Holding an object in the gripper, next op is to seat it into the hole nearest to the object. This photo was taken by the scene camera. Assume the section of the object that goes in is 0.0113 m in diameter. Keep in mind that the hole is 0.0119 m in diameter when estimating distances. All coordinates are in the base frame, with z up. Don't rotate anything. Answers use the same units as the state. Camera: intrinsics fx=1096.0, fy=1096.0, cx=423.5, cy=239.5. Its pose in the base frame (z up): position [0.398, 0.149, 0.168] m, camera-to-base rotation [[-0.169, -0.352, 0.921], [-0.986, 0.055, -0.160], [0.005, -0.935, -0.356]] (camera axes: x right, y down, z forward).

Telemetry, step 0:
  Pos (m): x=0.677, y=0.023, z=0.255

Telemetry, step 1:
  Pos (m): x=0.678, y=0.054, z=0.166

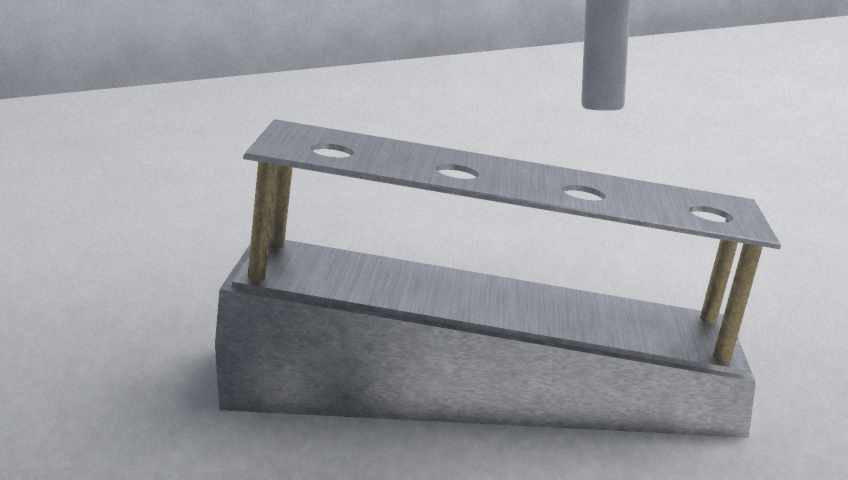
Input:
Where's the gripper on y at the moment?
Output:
0.054
